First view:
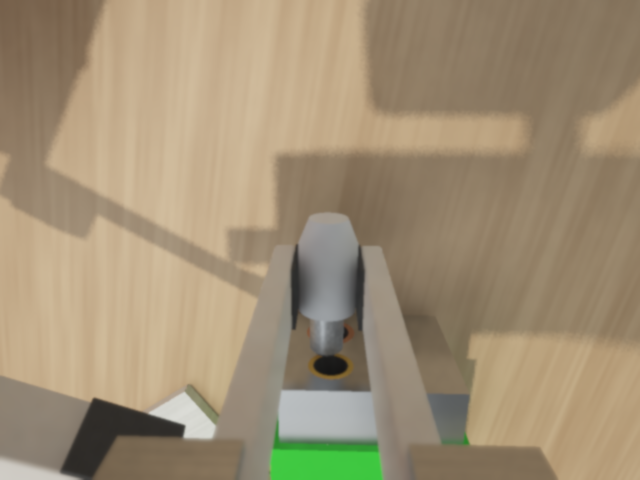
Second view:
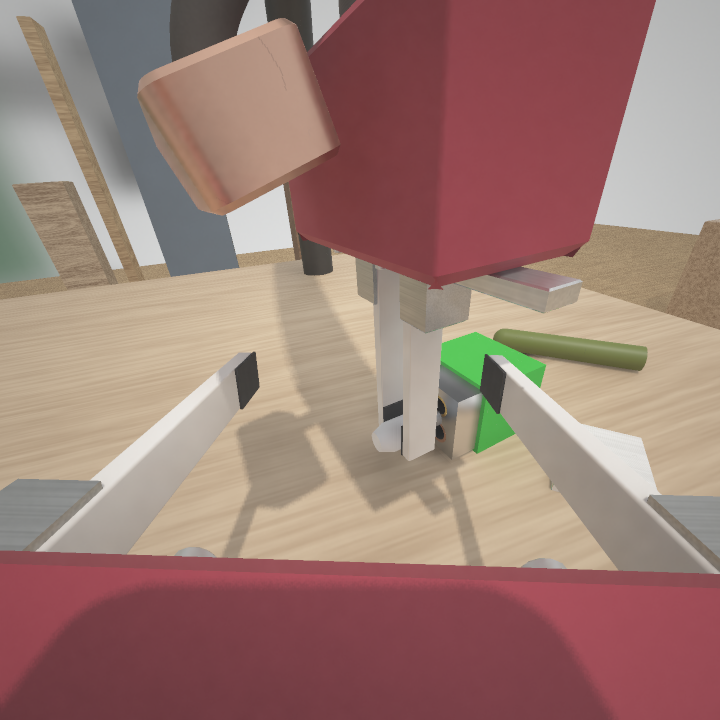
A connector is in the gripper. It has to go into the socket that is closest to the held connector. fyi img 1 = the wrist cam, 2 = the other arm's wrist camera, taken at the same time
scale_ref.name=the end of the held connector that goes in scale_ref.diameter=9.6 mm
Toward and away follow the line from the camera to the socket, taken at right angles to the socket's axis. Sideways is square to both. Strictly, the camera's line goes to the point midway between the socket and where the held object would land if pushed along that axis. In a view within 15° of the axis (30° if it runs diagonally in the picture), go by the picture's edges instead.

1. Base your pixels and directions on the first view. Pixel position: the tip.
[326, 350]
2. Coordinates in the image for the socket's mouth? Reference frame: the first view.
[330, 365]
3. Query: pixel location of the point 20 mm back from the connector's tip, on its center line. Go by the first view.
[327, 287]
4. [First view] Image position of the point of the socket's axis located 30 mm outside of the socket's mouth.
[332, 266]
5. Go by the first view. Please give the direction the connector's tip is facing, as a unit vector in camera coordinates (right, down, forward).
[-0.01, 0.94, 0.34]
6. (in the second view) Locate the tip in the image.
[438, 415]
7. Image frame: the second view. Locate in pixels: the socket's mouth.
[439, 405]
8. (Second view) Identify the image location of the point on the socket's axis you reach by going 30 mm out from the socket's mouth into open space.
[394, 425]
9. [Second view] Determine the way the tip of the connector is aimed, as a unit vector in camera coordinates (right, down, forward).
[0.89, -0.27, 0.37]
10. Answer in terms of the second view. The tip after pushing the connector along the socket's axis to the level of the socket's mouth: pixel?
[440, 414]
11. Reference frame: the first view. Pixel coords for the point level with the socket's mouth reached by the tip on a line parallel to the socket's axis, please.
[326, 354]
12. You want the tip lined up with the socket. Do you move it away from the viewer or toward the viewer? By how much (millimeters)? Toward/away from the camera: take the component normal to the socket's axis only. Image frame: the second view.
3.3 mm toward
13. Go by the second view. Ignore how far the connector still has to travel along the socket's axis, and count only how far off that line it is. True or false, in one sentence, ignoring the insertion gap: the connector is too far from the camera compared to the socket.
True, it is too far from the camera.
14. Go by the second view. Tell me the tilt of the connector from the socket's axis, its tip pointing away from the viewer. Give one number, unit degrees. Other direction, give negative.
0
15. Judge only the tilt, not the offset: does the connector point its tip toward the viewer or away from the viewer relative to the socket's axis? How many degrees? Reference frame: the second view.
0°
